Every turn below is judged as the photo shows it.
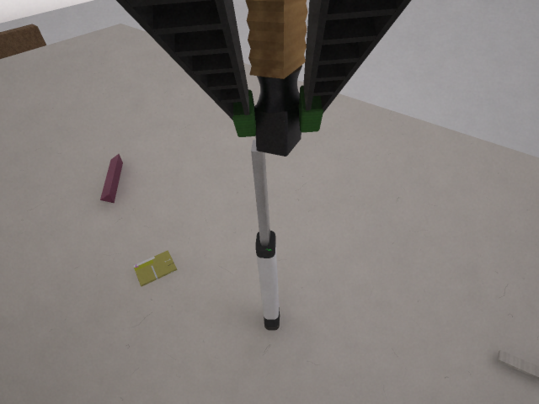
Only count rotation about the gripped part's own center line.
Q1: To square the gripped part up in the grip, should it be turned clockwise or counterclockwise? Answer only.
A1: counterclockwise
